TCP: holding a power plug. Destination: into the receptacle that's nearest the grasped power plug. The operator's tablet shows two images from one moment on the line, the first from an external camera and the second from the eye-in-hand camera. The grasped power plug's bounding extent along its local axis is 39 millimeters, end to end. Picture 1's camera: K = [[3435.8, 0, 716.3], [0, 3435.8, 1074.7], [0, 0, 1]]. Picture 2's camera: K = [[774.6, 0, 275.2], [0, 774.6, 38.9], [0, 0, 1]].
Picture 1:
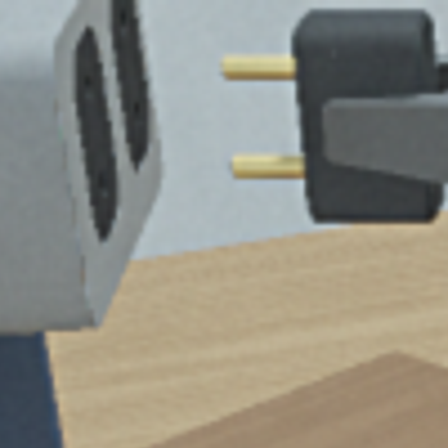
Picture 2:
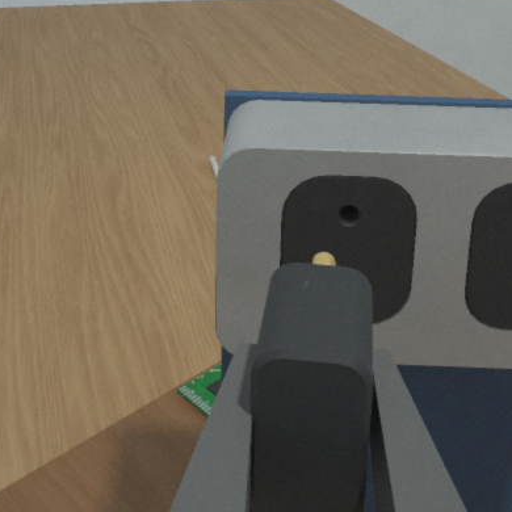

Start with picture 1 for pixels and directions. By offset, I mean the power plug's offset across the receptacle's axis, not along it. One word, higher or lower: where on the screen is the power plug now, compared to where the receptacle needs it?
higher
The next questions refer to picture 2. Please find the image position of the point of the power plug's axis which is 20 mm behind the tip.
(315, 373)
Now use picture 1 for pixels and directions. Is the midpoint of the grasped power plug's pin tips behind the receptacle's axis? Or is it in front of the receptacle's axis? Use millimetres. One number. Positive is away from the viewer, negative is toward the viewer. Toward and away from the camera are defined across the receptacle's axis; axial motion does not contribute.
-8
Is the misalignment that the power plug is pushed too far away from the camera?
No
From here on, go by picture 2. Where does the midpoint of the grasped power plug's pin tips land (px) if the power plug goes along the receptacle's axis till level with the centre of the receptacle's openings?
(317, 234)
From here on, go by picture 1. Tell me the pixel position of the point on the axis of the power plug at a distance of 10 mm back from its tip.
(280, 117)
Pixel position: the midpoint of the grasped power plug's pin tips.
(228, 117)
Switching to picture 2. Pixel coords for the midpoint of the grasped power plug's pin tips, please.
(321, 303)
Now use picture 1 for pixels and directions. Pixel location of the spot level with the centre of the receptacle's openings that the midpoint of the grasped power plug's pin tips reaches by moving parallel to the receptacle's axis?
(87, 124)
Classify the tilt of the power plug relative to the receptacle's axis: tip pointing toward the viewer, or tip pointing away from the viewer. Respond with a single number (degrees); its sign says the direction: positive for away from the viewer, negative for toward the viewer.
4.6
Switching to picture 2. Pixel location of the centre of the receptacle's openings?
(347, 252)
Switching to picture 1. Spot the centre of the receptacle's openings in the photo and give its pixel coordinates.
(96, 135)
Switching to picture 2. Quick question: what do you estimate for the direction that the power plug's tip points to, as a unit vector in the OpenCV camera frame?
[0.11, -0.28, 0.95]
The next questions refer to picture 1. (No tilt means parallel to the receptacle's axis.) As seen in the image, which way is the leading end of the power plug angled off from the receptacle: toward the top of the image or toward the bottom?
top
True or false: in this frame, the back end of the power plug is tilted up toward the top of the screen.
False
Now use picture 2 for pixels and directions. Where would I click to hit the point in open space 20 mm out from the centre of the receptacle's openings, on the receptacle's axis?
(353, 303)
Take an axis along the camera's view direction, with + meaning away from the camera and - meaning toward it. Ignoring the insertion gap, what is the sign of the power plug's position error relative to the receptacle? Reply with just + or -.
-
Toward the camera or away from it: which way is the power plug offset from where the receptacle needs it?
Toward
